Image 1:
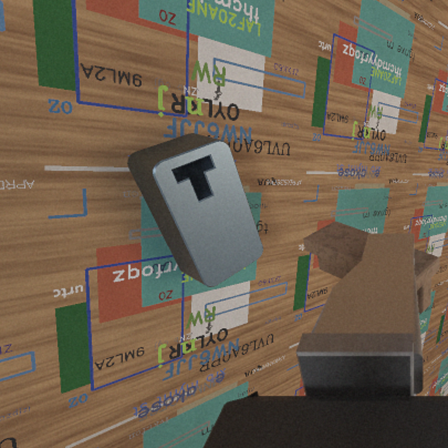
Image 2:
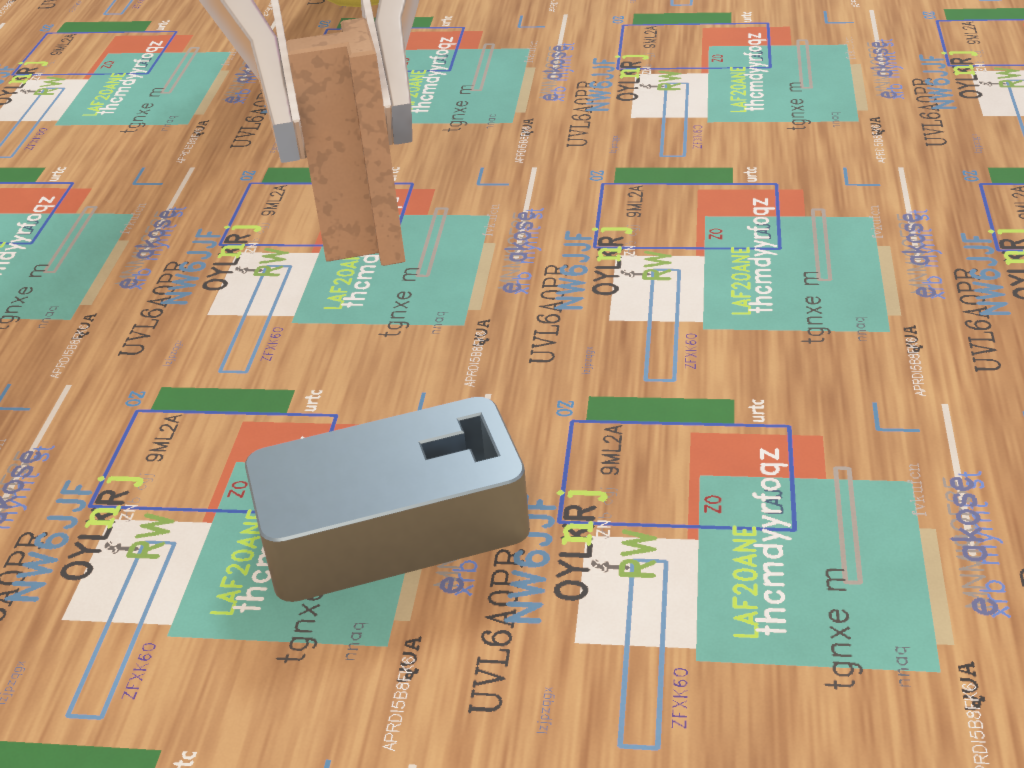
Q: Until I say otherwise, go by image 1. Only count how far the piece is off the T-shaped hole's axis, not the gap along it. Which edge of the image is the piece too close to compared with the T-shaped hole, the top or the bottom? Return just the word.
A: bottom
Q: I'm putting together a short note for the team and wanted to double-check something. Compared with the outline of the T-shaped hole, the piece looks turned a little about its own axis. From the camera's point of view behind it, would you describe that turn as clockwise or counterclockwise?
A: Clockwise
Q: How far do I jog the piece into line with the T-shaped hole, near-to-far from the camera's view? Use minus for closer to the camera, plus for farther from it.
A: -19.0 mm
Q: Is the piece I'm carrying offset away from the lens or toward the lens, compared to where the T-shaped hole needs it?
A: It's offset away from the lens.
